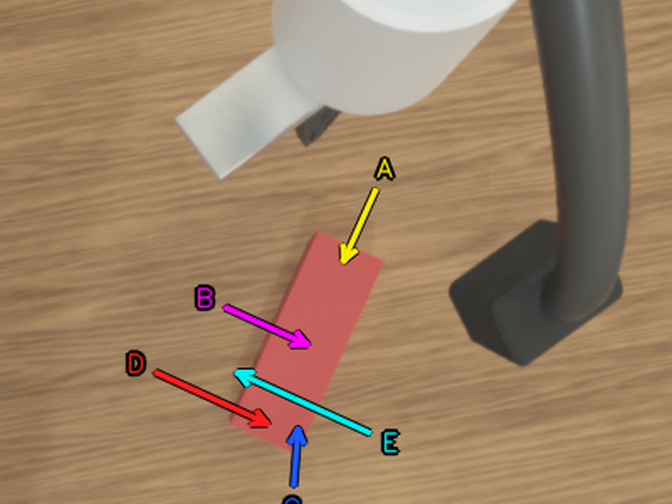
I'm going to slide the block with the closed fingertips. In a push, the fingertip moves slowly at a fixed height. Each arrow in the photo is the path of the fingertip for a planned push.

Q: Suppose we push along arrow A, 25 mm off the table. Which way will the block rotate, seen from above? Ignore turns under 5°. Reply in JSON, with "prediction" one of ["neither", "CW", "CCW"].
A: {"prediction": "neither"}
